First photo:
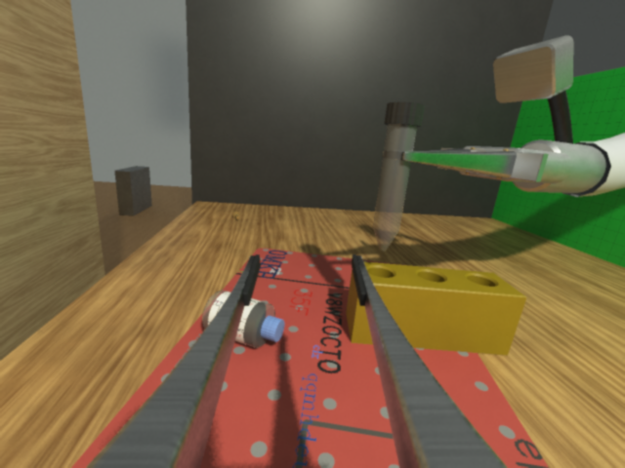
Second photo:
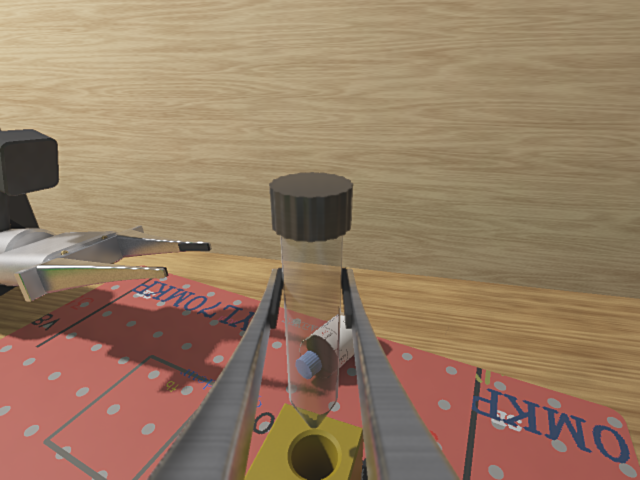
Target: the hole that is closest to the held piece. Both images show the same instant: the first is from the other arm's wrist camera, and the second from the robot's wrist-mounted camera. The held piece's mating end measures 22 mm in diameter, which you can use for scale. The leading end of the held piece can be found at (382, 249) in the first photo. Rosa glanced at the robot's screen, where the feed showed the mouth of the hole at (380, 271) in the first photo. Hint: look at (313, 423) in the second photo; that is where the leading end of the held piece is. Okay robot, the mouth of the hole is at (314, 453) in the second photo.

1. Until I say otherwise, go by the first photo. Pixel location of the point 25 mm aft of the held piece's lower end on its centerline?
(387, 222)
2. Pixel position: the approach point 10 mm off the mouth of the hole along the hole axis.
(382, 260)
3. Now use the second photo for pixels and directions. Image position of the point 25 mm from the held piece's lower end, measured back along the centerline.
(313, 385)
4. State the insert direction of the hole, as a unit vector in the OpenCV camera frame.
[0.01, 0.90, 0.44]
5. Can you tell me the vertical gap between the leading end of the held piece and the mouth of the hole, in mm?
20.3
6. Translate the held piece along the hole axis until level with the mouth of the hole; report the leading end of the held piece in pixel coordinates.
(314, 450)
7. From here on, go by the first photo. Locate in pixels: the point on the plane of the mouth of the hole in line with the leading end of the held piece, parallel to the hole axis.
(379, 271)
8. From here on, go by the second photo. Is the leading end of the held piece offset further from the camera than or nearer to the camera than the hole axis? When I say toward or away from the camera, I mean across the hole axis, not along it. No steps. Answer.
Further
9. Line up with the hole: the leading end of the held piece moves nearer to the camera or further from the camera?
Nearer
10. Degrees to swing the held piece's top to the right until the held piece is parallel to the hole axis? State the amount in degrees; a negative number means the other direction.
-1
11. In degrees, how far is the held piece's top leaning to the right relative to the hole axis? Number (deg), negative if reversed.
1
